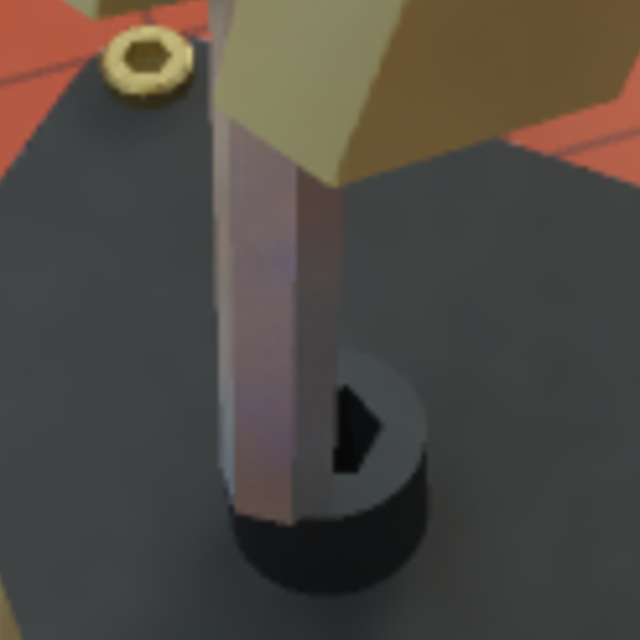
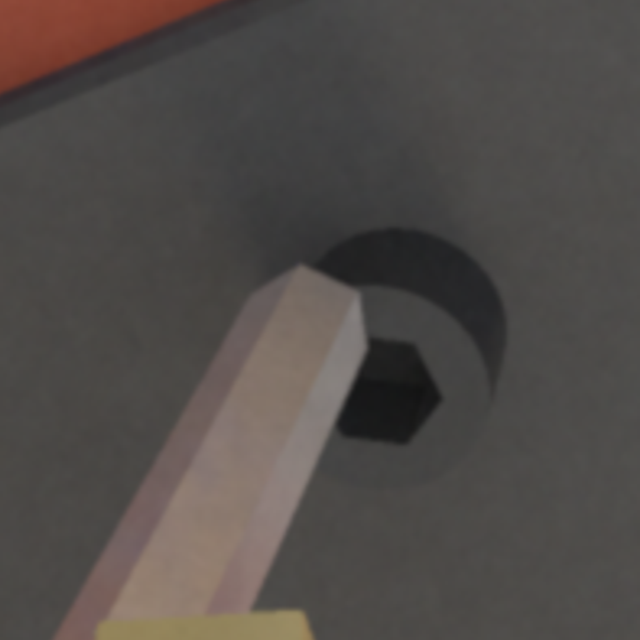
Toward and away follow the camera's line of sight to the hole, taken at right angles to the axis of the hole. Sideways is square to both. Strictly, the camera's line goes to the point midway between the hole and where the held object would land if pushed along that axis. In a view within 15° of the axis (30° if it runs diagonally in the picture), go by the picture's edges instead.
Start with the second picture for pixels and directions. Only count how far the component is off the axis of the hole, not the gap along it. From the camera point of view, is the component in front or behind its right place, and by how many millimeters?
In front, 4 mm
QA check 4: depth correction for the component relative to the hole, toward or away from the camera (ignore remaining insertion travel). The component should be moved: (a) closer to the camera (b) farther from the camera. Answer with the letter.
b
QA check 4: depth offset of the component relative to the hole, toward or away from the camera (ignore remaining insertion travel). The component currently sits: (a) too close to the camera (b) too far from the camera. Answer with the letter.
a
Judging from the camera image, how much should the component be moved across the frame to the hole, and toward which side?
5 mm toward the right
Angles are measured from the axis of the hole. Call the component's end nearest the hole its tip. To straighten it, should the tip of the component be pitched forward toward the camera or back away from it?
The tip should be pitched back away from the camera.
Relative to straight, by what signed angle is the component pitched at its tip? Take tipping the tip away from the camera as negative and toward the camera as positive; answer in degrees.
+4°
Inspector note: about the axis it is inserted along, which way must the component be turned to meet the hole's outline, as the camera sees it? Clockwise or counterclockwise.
counterclockwise
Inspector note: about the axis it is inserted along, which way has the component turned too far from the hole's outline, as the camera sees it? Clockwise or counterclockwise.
clockwise
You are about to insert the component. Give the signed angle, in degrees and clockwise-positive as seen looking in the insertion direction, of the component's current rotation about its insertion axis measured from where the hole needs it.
+19°
